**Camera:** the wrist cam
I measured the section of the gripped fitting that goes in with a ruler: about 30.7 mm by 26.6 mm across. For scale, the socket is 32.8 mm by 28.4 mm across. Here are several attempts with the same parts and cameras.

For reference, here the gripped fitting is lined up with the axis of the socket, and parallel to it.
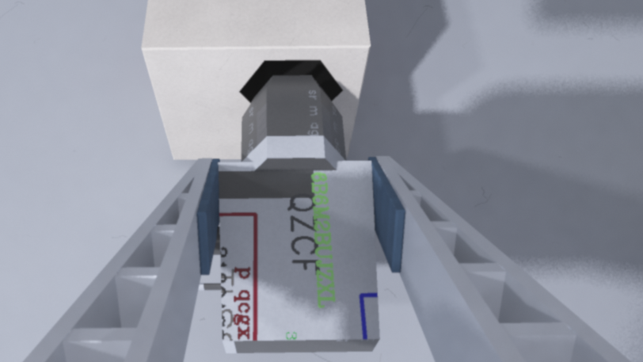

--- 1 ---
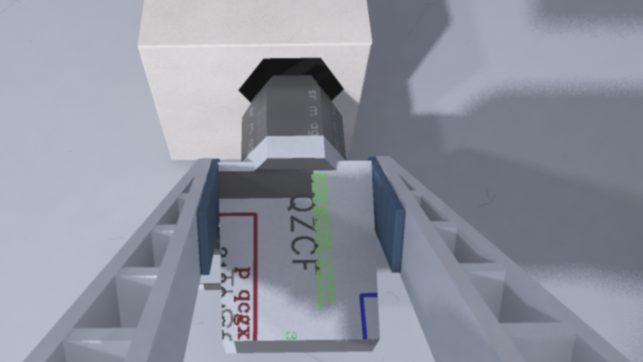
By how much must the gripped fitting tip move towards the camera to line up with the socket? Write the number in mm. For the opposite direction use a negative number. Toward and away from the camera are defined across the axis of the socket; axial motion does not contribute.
3.2

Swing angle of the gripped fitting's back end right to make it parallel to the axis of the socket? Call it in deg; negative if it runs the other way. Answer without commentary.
0

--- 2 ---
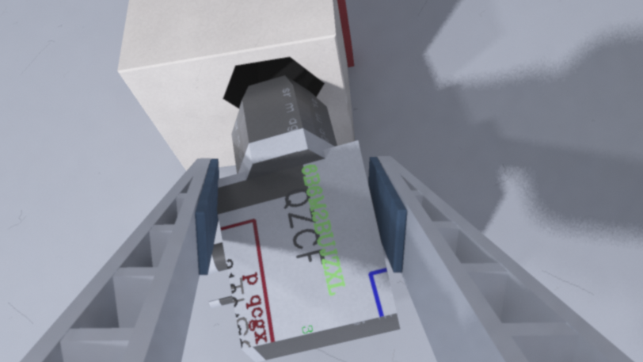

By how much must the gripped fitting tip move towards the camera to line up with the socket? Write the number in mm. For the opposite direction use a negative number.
2.9

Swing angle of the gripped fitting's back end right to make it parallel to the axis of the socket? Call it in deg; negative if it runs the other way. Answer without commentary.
-8

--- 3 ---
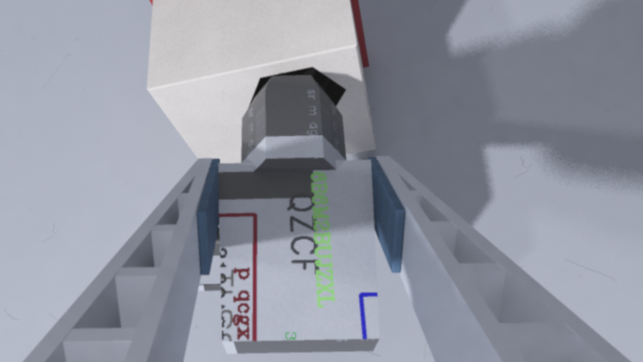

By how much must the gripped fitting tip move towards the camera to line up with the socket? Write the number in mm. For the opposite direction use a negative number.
-5.9

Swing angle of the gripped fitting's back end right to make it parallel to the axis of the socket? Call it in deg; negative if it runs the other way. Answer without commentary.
2
